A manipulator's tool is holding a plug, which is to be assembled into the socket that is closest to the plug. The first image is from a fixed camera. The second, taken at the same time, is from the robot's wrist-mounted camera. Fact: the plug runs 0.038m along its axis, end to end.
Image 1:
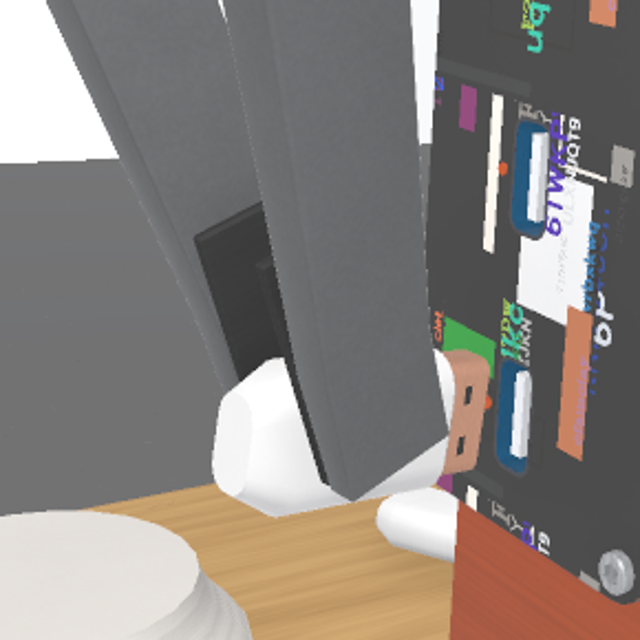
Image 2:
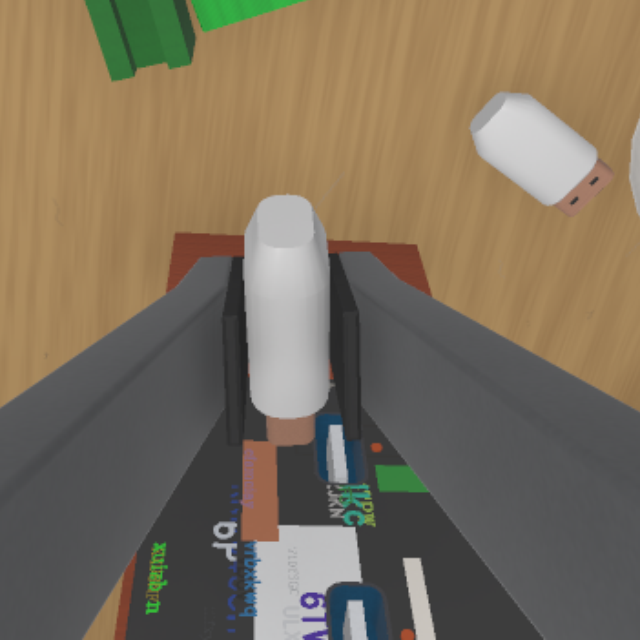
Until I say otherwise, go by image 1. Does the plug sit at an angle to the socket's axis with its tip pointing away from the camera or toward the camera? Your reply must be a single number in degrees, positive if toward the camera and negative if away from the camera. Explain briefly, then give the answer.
If it were straight, the plug would be seen about 58° from end-on
It's seen about 50° from end-on
Its rear end leans 58 - 50 = 8° toward the camera, so its tip points away from the camera
Final answer: -8

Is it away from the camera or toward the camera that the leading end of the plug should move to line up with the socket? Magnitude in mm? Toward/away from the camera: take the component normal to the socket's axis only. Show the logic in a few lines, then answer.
Image 1: tip at (467, 409), socket at (513, 416)
Image 2: tip at (289, 406), socket at (338, 447)
Let g be the gap along the axis, d the offset away from image 1's camera, and s the offset downward in image 1
s ≈ -2.5 mm
In image 1 it looks 6.2 mm out along the axis: 0.83 g + 0.56 d = 6.2
In image 2 it looks -8.9 mm across the axis (right is positive): 0.81 d - 0.59 s = -8.9
Solving: g = 16.1 mm, d = -12.8 mm
Final answer: Away, 12.8 mm

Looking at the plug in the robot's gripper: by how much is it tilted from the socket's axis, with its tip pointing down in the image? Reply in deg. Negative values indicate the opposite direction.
3

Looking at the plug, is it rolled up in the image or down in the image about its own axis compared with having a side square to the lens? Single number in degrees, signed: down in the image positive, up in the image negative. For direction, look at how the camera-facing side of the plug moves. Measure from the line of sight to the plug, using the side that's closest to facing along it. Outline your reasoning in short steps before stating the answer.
Across its tip, its midline runs from (458, 465) to (475, 353)
Square to the camera, that would run from (474, 468) to (460, 351)
So it's rolled about 23° down in the image
Final answer: 23
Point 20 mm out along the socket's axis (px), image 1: (402, 442)
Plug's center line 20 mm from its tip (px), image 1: (351, 426)
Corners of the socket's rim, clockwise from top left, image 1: (502, 355), (533, 371), (525, 478), (495, 459)
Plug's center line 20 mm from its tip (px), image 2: (287, 315)
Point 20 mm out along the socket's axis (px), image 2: (351, 359)
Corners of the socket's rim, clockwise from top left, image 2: (313, 413), (356, 415), (366, 483), (319, 482)
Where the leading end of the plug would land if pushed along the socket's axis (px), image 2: (281, 478)
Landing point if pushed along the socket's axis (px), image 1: (558, 389)

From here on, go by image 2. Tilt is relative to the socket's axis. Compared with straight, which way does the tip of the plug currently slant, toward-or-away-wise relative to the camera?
Away from the camera

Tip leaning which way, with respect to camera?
Away from the camera.

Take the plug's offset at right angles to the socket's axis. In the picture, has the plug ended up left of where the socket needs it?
Yes

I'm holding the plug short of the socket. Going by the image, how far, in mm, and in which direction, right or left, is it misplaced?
9.3 mm, left

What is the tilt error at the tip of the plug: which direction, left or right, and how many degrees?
Right, 5°
